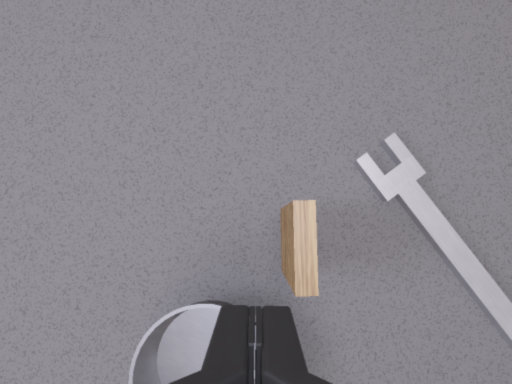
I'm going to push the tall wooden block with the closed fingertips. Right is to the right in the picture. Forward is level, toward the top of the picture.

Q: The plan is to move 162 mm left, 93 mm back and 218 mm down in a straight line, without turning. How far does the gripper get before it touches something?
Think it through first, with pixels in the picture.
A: Path of the gripper's tip: [255, 331] to [92, 353]
Height above the table: 250 mm to 32 mm
Nothing is in the way.
Answer: All the way
